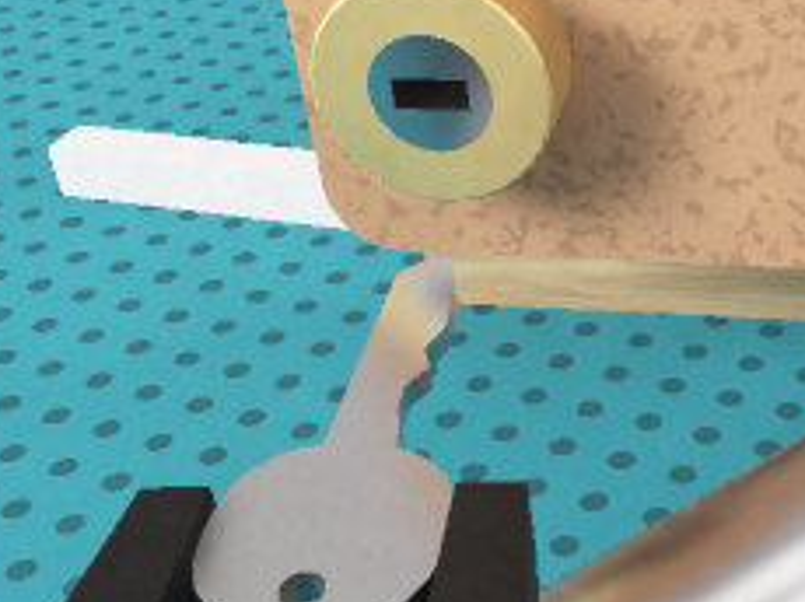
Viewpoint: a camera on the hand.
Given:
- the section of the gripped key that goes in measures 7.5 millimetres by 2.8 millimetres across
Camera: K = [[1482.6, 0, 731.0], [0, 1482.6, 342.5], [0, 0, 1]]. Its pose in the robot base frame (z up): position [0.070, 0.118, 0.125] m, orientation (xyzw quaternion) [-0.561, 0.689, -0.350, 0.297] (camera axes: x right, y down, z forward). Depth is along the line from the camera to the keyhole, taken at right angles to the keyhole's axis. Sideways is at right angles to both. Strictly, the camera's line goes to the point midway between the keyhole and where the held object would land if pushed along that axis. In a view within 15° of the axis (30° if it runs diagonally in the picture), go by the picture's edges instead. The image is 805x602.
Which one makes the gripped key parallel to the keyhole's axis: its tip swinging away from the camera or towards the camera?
away
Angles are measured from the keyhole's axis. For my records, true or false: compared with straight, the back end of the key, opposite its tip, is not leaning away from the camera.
False
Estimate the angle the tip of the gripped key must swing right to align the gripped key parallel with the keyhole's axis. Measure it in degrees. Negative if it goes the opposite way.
3
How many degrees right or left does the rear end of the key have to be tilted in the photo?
3° left.
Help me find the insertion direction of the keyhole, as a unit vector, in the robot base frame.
[0.95, -0.30, 0.00]
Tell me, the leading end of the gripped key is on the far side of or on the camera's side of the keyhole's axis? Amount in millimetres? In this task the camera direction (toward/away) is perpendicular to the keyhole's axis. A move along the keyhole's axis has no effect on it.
far side, 13 mm
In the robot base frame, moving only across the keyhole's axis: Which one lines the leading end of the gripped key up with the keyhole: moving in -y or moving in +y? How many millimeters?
+y, 1 mm
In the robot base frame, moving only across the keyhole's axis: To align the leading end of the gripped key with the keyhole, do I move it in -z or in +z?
+z
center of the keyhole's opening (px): (430, 94)
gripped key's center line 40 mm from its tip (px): (327, 553)
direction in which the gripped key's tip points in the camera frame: [0.10, -0.65, 0.75]
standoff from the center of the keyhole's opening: 9 mm
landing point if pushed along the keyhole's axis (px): (462, 226)
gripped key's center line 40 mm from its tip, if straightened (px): (313, 521)
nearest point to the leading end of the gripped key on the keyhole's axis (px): (406, 133)
